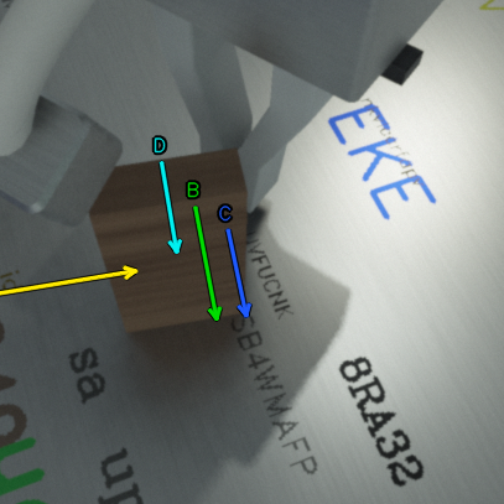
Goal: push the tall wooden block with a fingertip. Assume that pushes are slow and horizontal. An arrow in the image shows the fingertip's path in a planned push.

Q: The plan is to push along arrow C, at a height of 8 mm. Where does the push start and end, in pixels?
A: From (228, 230) to (246, 315)

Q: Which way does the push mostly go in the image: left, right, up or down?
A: down

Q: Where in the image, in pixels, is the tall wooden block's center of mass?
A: (175, 251)

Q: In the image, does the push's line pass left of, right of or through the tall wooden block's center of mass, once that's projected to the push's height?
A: Right of it

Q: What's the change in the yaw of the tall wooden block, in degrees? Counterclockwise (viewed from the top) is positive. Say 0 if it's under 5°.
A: -55
